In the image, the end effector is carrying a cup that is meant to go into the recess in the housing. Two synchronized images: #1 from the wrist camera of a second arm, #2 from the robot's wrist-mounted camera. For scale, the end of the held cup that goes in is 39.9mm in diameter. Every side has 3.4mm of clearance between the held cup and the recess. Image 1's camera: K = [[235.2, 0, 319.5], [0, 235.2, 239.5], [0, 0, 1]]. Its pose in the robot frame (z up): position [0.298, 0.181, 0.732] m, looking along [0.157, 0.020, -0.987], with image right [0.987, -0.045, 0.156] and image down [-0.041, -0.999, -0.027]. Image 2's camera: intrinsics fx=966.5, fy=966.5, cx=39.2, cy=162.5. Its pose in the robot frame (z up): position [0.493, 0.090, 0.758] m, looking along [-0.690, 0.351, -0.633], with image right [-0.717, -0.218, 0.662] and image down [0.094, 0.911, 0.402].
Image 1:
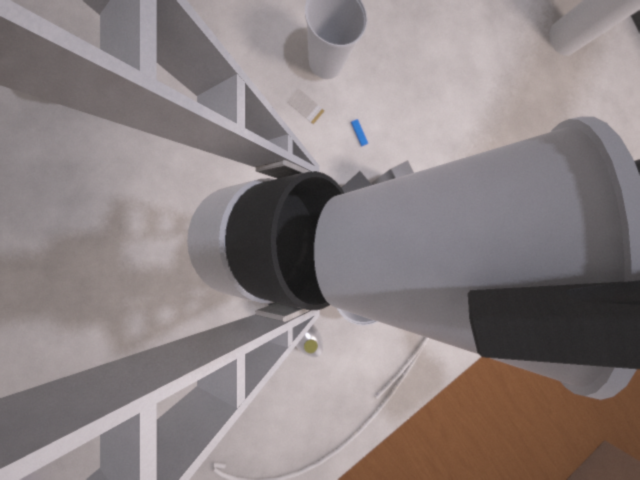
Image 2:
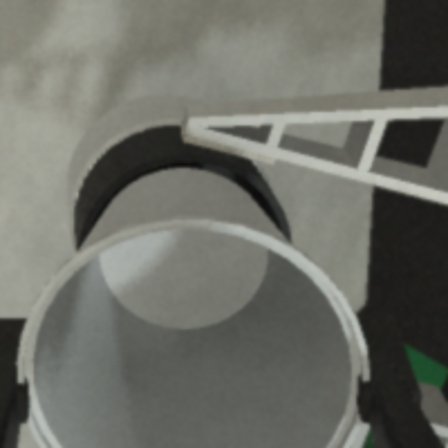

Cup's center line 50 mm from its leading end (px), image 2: x=188, y=360
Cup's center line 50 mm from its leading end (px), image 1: x=523, y=253
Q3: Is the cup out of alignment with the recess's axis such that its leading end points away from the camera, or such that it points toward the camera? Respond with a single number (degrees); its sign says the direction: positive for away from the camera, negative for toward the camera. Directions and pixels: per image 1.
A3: -7
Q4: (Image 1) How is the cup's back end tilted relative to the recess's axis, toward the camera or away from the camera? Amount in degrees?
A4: Away, 7°
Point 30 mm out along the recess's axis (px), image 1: x=405, y=241
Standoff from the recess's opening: 7.2 mm
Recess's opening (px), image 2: x=184, y=256
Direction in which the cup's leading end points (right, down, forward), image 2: [0.12, -0.30, 0.95]
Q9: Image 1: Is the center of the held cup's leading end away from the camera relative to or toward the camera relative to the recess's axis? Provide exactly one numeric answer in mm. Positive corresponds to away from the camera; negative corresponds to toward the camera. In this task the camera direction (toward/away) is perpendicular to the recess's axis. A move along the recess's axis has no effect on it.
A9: 2.7
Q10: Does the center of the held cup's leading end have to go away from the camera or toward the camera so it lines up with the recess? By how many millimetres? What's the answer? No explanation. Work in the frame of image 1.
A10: Toward, 2.7 mm
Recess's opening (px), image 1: x=323, y=240
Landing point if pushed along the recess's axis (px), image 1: x=327, y=250
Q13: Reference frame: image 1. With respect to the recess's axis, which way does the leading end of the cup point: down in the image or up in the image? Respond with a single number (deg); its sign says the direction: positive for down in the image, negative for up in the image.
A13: 1
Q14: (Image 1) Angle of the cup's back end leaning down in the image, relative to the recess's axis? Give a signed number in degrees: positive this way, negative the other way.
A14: -1
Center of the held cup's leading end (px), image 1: x=343, y=251
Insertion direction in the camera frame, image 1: [-0.79, 0.00, 0.61]
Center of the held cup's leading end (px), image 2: x=182, y=251
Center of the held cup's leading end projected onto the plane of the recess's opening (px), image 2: x=178, y=239
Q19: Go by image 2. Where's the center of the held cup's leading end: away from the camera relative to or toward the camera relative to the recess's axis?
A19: Toward
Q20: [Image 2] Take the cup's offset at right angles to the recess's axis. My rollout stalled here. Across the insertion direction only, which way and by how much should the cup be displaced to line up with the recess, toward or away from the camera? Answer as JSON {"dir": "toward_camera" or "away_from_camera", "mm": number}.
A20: {"dir": "away_from_camera", "mm": 4.6}
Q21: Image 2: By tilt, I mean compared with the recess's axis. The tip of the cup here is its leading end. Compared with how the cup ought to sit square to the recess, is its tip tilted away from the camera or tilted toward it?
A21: Away from the camera
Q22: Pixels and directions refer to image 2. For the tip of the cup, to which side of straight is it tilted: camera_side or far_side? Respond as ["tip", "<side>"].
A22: ["tip", "far_side"]
